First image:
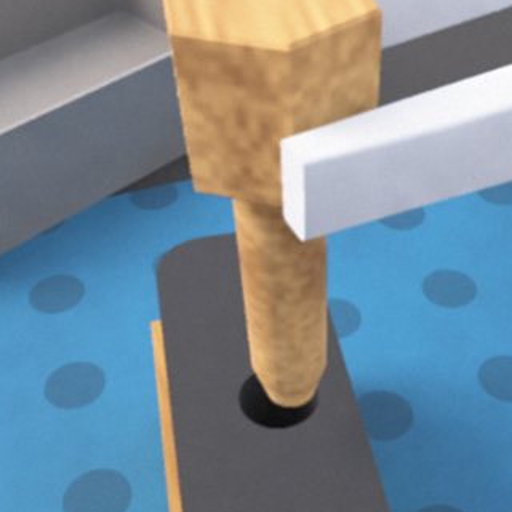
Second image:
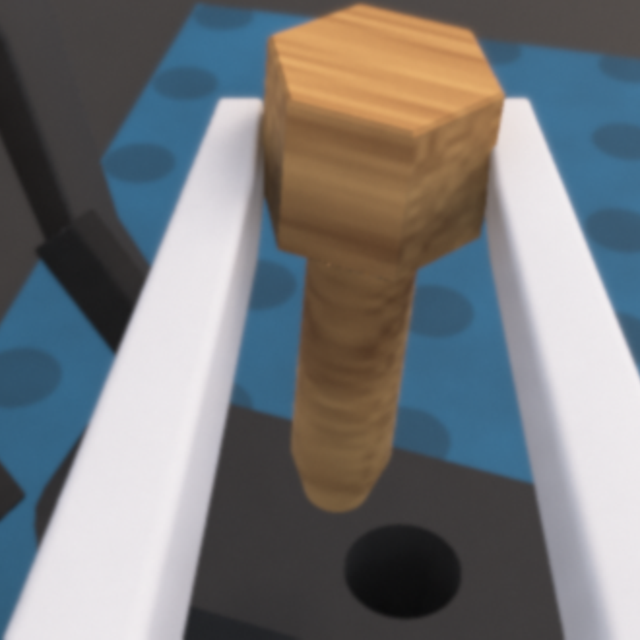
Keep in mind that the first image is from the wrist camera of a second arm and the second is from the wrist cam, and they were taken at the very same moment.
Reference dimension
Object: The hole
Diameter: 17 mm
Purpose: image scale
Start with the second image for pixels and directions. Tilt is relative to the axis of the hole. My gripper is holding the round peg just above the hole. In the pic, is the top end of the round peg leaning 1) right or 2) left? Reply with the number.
1

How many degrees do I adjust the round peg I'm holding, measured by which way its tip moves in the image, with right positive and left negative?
2.8°

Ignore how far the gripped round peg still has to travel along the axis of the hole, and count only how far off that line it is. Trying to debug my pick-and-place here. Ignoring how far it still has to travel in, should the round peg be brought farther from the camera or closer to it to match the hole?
Closer

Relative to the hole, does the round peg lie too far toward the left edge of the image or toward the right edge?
It lies too far toward the left edge.

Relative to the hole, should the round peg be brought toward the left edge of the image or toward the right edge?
It should be brought toward the right edge.
